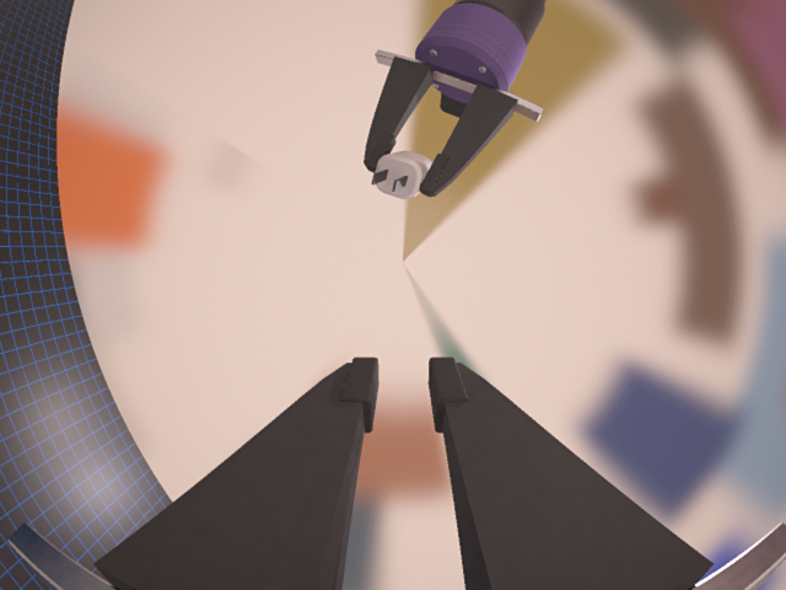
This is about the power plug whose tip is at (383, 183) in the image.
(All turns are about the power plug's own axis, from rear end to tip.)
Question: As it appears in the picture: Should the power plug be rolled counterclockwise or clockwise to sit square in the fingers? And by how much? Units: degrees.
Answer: Clockwise, 5.0°
